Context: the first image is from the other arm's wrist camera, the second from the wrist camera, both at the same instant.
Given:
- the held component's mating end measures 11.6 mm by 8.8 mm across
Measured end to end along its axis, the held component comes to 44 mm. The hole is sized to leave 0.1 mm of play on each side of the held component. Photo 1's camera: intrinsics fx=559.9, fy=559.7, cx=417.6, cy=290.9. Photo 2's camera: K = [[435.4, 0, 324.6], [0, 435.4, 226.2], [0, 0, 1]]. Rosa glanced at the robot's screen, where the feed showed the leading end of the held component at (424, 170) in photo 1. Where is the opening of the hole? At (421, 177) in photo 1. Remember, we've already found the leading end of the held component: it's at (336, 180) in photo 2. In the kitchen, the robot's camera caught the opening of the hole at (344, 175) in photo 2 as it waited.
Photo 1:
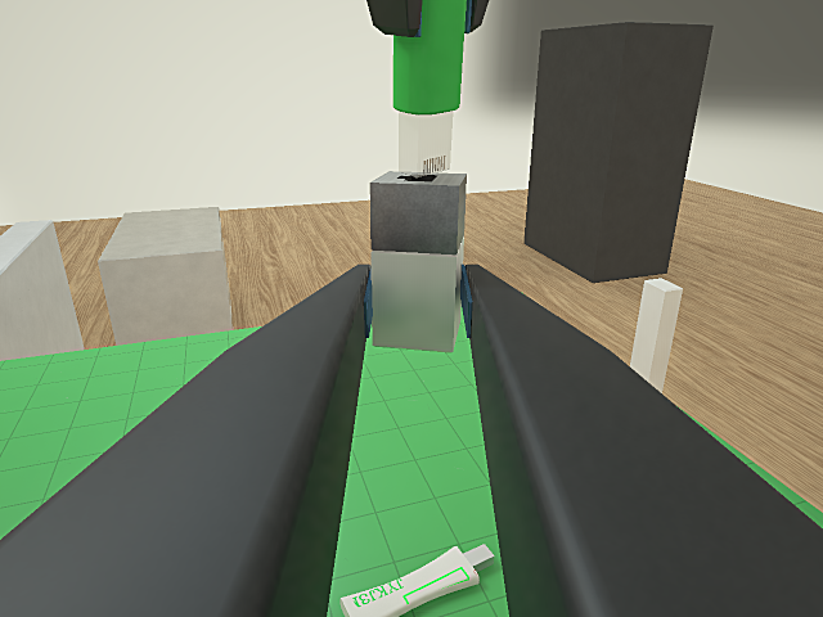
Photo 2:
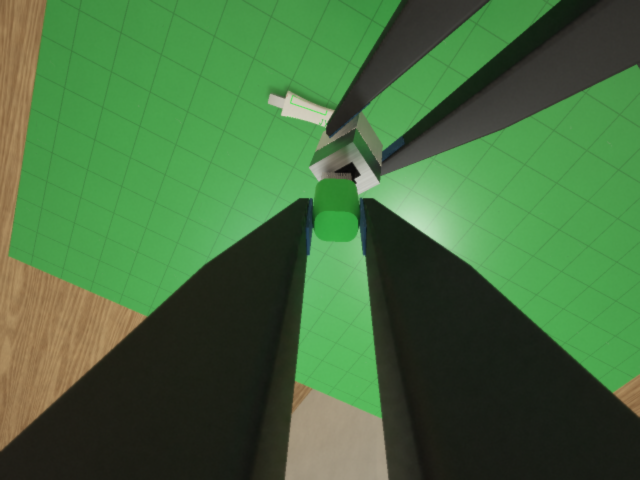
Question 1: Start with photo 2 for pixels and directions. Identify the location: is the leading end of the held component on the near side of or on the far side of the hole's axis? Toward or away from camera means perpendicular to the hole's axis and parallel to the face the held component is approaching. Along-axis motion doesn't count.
far side
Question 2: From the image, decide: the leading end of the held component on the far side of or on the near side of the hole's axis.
far side
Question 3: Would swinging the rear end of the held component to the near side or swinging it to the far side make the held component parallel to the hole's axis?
far side
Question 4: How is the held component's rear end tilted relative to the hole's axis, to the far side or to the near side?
near side
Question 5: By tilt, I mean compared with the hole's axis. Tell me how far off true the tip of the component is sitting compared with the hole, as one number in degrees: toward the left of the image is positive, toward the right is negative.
5°
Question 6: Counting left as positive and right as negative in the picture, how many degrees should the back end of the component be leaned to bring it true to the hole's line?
5°
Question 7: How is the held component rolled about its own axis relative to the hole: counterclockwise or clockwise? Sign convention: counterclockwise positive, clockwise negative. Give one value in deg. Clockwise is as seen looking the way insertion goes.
-36
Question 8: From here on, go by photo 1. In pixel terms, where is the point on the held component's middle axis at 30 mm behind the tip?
(428, 39)
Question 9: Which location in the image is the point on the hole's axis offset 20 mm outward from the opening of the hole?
(422, 90)
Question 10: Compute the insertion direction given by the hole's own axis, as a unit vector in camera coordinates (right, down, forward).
[-0.01, 0.94, 0.33]
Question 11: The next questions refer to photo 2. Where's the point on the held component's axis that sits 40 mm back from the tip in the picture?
(336, 221)
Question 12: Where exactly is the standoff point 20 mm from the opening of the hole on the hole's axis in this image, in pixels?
(338, 199)
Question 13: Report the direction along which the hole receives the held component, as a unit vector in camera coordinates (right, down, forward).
[0.14, -0.53, 0.84]
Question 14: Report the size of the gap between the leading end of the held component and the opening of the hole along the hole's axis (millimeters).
1.3 mm
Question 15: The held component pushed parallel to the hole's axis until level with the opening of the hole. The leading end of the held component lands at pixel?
(336, 179)
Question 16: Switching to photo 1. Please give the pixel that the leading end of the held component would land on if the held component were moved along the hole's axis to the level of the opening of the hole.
(424, 175)
